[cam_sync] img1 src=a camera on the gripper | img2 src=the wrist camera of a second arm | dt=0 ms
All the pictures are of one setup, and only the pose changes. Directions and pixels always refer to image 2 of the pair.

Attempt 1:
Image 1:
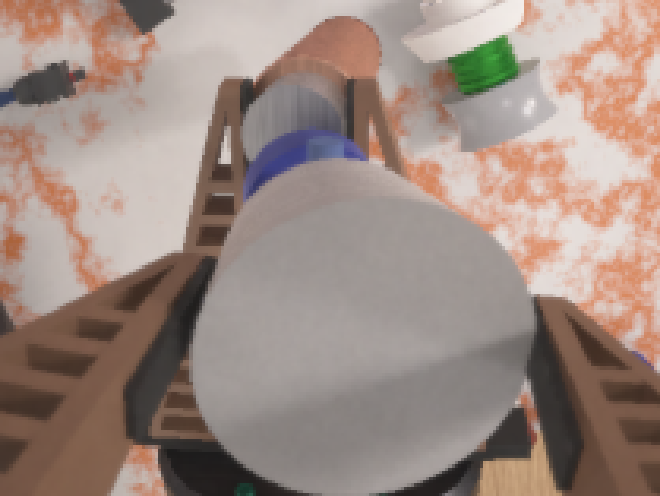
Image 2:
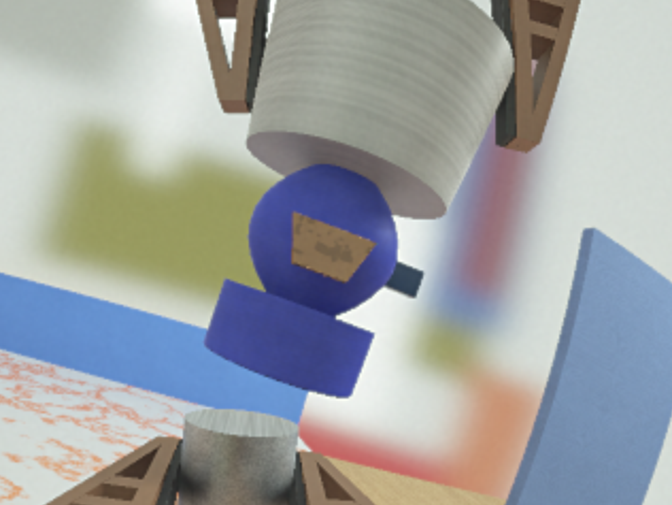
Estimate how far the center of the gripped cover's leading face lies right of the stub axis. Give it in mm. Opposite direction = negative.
4.9
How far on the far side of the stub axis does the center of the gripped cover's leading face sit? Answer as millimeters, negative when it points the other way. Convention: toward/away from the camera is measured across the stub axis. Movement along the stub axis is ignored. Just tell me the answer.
-8.0
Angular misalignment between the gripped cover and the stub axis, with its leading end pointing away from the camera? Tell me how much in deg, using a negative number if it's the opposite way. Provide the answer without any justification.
2

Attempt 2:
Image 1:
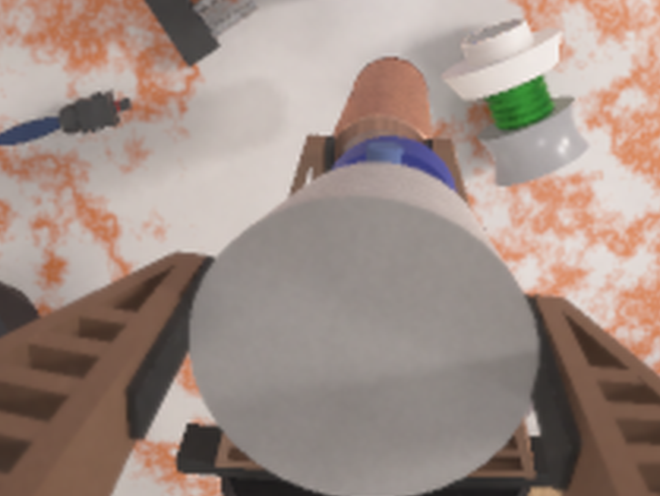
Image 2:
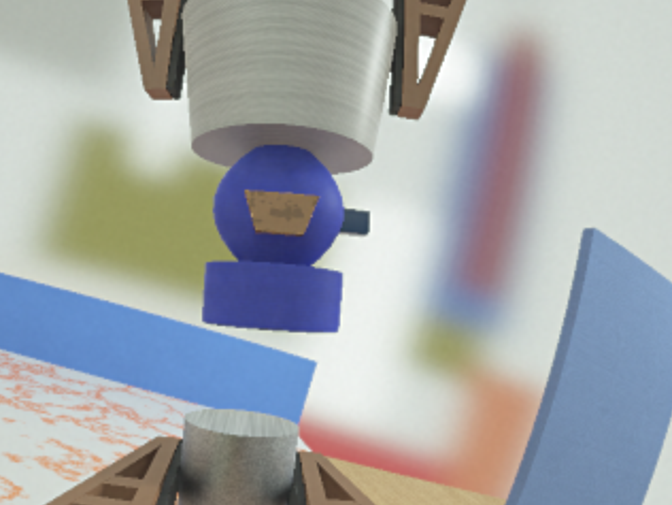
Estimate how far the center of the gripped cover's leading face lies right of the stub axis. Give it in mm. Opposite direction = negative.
3.2
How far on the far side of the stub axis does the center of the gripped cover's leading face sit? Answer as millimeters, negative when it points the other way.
4.4
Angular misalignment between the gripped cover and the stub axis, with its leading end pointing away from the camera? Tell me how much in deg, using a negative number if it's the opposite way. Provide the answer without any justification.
1

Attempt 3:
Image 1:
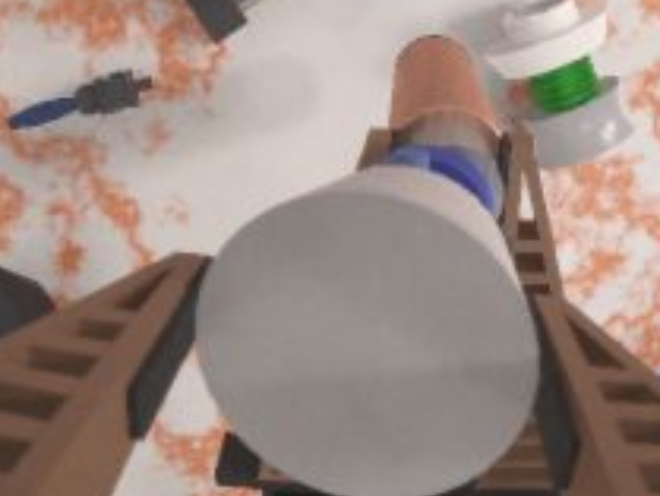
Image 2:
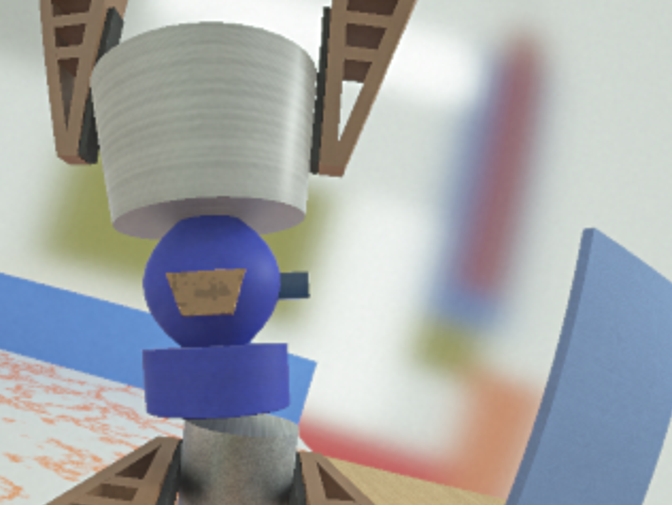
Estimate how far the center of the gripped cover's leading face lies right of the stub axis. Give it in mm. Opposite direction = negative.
-4.4
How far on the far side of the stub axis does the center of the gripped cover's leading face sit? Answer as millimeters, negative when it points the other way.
-1.6
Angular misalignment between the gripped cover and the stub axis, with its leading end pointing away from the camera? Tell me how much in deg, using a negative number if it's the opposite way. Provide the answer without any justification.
-3

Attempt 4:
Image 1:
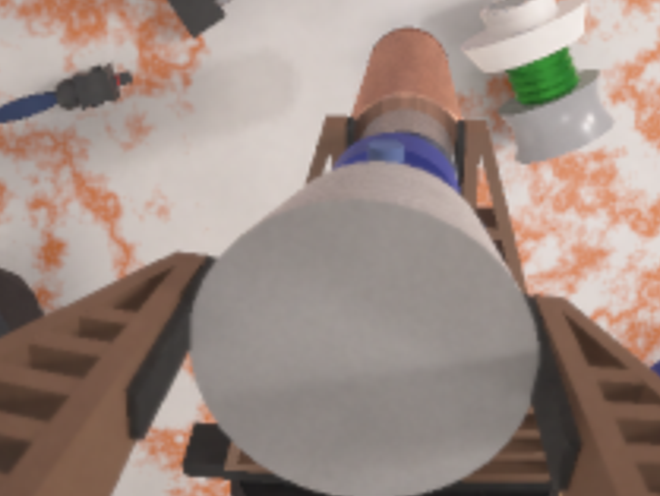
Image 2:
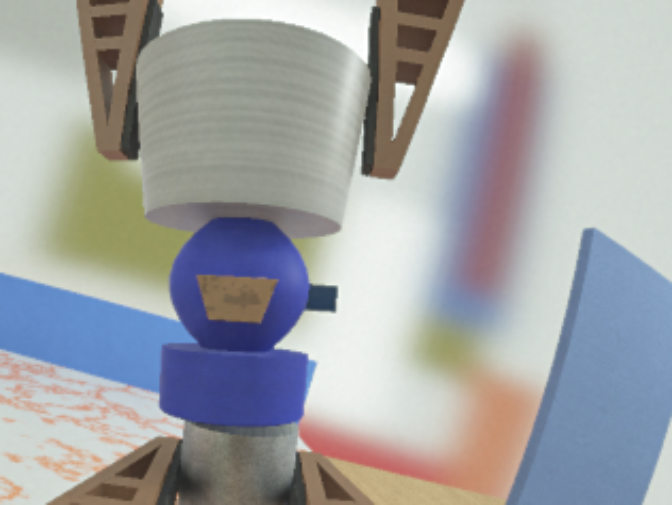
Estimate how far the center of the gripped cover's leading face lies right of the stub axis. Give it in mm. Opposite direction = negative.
-2.1
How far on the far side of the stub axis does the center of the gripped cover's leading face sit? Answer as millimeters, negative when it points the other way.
-1.9
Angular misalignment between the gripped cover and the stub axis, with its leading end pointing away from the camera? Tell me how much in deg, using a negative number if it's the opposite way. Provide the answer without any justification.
0

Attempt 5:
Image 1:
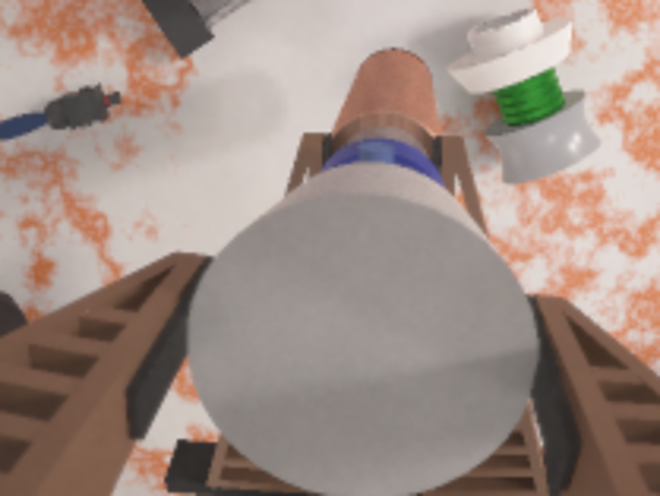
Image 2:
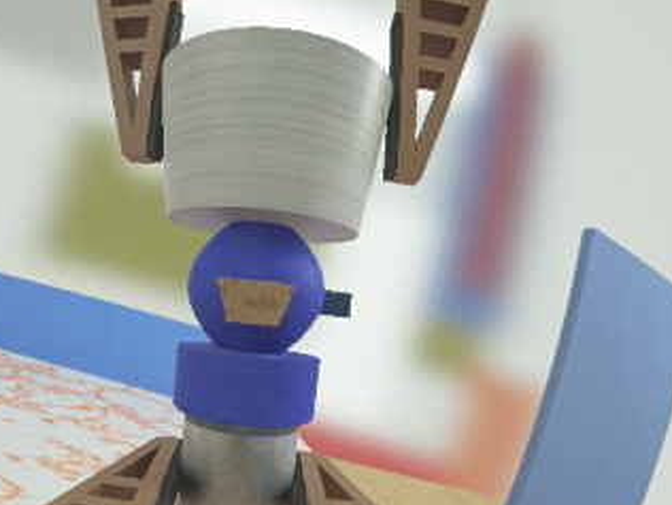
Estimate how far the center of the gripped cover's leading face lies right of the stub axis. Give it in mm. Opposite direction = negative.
0.0
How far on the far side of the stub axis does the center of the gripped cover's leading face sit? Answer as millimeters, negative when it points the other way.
0.0
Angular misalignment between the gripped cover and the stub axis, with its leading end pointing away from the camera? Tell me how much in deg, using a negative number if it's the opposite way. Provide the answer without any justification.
0
